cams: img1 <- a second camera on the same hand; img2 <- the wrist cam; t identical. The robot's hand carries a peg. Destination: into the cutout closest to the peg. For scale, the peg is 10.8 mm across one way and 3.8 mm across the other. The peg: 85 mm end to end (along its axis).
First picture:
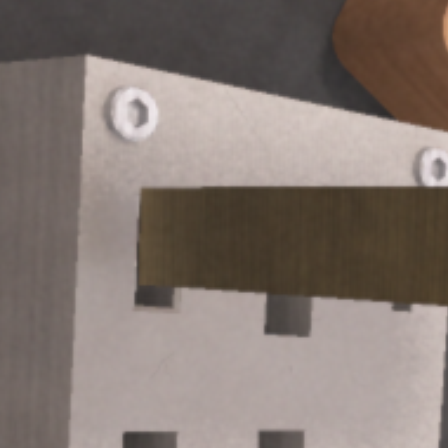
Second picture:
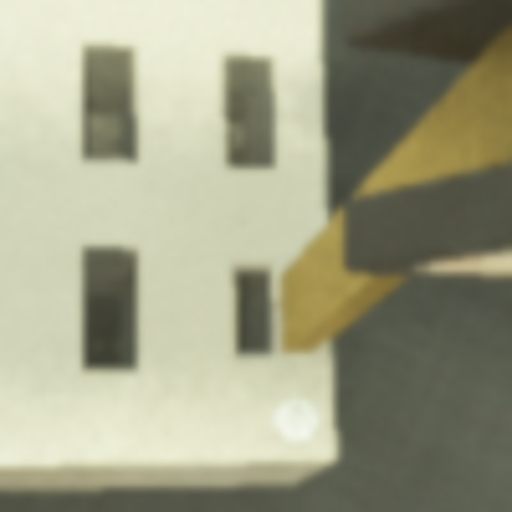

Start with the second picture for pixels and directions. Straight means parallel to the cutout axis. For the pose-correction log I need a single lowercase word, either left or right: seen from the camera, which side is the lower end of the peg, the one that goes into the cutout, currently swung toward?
left

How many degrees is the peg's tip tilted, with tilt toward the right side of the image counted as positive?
-2°

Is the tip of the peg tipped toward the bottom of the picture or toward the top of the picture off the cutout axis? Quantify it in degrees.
0°

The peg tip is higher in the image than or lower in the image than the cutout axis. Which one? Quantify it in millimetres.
Lower, 1 mm
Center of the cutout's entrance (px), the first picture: [159, 254]
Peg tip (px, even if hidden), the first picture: [151, 237]
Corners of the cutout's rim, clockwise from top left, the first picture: [142, 198], [181, 204], [176, 308], [137, 305]
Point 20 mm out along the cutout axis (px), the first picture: [269, 259]
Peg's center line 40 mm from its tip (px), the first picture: [385, 245]
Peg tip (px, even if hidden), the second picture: [293, 316]
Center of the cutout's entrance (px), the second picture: [254, 311]
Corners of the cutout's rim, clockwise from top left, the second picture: [234, 267], [272, 268], [274, 354], [236, 354]
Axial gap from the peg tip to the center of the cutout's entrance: 5 mm
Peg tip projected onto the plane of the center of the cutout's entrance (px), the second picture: [286, 323]
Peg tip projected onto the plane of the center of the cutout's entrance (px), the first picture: [127, 236]
